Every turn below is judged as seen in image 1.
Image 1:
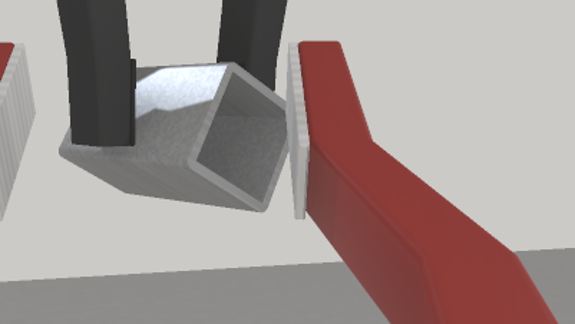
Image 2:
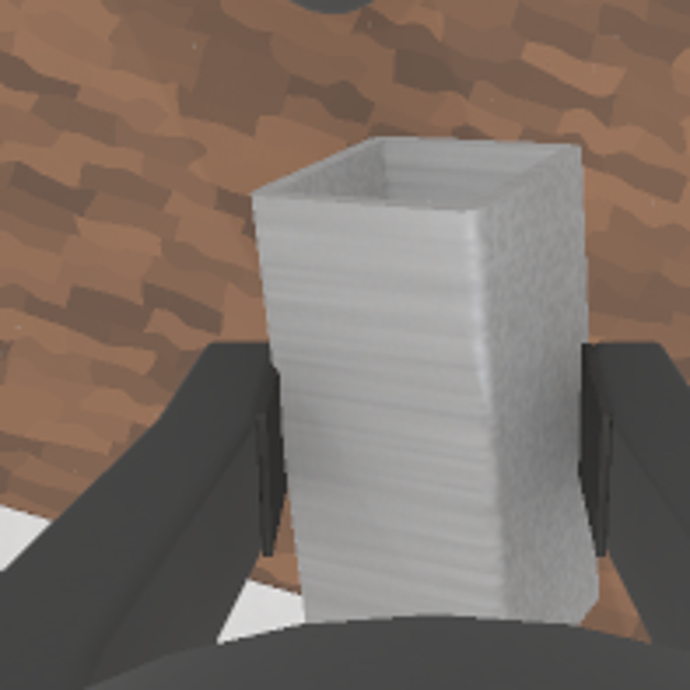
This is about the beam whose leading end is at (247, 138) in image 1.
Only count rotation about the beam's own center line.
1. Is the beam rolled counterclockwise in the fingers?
no
